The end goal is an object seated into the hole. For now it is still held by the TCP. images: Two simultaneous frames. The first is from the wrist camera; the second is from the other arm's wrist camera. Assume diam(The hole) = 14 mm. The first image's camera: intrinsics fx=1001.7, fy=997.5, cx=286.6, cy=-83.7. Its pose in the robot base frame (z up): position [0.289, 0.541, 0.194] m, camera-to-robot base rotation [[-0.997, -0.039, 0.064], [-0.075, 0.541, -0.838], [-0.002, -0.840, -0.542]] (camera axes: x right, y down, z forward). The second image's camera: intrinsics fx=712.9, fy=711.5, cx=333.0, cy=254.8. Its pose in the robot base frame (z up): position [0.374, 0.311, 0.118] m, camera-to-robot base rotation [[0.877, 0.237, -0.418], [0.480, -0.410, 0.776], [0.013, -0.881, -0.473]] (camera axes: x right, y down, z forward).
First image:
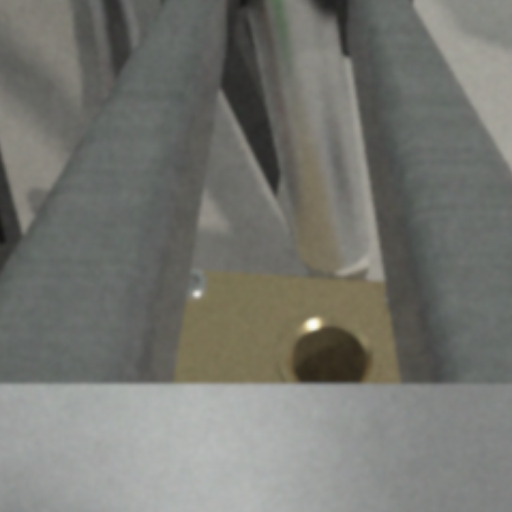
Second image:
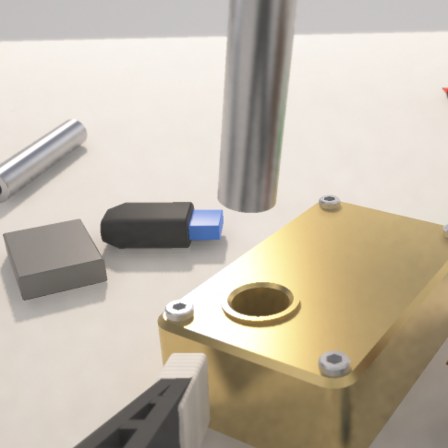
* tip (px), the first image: [332, 240]
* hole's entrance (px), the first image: [329, 356]
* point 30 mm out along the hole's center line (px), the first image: [333, 248]
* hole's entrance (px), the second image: [260, 298]
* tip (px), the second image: [246, 198]
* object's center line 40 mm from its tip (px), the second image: [262, 11]
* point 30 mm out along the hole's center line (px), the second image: [255, 182]
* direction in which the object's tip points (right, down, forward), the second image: [-0.14, 0.85, 0.52]
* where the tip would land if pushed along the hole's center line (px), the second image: [252, 305]
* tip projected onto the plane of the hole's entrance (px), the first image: [329, 338]
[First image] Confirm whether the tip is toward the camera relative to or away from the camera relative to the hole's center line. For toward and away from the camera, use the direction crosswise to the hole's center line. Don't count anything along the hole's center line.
away
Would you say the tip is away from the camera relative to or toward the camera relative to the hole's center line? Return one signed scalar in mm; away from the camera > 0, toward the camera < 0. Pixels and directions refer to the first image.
+3.6
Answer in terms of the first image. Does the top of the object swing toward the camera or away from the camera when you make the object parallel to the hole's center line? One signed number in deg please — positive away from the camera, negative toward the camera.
+1
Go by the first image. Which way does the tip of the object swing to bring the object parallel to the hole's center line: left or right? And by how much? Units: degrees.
left, 8°
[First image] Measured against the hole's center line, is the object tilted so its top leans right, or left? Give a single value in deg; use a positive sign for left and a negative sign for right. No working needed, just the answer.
+8
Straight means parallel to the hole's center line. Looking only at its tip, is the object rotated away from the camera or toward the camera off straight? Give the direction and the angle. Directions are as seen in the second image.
Away from the camera, 4°
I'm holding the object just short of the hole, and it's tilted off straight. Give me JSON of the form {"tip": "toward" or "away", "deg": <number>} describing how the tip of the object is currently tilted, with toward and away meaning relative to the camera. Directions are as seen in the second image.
{"tip": "away", "deg": 4}
